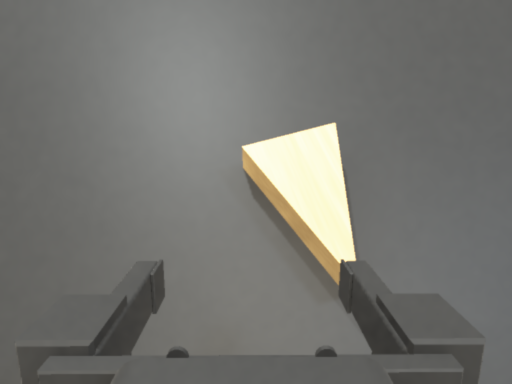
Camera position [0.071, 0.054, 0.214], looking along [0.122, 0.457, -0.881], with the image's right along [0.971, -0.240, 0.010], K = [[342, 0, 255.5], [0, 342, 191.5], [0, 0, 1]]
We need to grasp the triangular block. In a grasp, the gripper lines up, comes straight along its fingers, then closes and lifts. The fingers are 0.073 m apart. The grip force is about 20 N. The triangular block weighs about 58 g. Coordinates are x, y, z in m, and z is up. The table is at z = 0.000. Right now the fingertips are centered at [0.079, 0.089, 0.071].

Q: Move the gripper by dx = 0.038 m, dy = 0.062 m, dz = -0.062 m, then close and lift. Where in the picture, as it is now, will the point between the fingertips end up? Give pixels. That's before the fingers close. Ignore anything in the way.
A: [284, 197]

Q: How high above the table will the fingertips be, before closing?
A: 0.010 m

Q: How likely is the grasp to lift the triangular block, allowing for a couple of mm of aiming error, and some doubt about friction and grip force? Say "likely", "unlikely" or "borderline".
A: borderline
